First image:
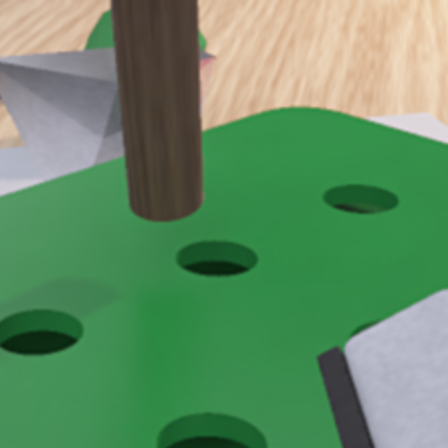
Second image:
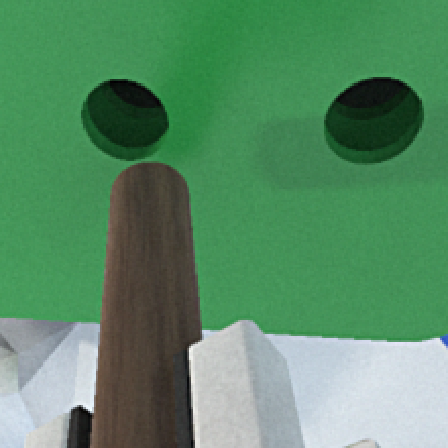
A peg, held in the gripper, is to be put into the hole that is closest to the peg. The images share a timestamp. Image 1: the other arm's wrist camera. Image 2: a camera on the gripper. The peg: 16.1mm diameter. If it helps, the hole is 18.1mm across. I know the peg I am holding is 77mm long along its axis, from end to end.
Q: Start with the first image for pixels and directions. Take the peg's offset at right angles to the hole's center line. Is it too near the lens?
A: No
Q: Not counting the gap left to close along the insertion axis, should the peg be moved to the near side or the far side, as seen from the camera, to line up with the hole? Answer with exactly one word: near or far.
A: near
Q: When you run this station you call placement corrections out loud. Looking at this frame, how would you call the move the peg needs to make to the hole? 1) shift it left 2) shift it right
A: 2
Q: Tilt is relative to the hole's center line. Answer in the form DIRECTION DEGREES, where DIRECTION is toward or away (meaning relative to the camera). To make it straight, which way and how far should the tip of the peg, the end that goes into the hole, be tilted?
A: toward 10.7
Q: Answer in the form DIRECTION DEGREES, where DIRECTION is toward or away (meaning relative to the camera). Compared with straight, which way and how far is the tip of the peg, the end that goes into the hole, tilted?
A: away 10.7
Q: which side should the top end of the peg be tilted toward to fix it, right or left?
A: right
